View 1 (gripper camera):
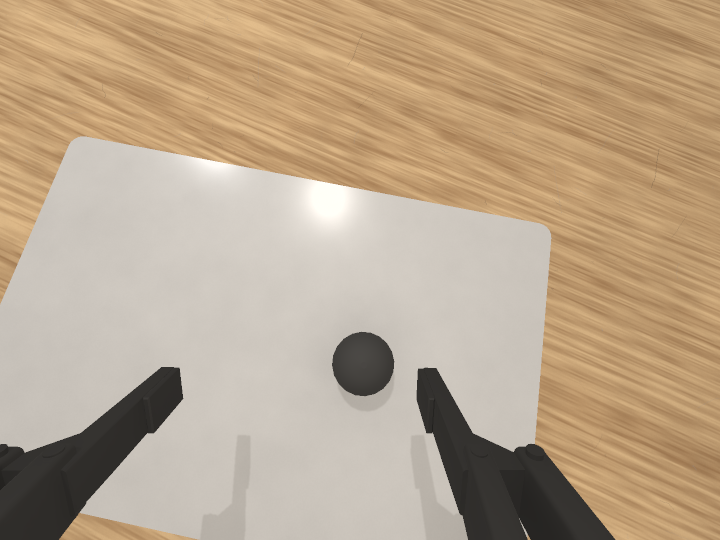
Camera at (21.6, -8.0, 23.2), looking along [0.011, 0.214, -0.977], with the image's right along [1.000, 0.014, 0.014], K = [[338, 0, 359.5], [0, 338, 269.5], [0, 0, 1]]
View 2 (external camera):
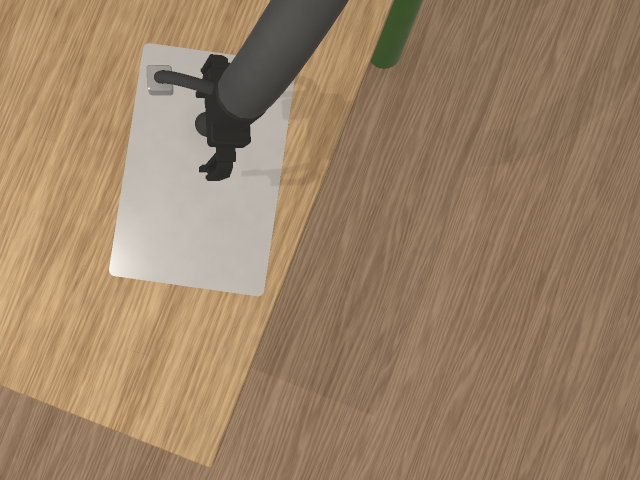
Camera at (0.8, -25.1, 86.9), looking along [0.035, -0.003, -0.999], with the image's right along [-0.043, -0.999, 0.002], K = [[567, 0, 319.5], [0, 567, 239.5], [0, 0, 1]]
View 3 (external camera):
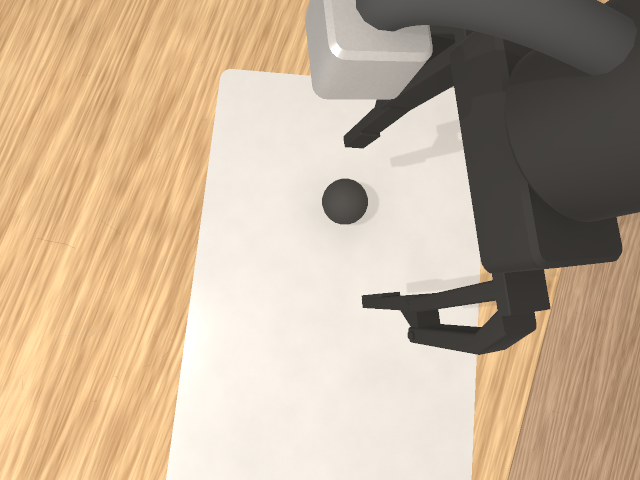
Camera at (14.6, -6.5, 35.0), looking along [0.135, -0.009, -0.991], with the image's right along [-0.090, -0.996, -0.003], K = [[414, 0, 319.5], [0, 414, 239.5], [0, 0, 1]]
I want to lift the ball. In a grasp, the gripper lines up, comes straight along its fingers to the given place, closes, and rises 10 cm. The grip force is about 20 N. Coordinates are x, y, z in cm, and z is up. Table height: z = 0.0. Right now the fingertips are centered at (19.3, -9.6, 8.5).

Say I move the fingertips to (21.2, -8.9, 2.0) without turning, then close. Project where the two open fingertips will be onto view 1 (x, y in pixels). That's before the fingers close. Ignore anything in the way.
(267, 358) and (427, 359)

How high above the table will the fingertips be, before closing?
2.0 cm

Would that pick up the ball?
Yes

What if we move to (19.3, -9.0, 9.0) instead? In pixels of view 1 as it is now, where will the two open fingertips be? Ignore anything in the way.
(177, 368) and (418, 369)

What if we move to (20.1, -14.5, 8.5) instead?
(186, 516) and (439, 516)

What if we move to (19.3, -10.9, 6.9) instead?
(196, 408) and (411, 408)

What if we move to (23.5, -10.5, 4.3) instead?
(298, 393) and (481, 393)
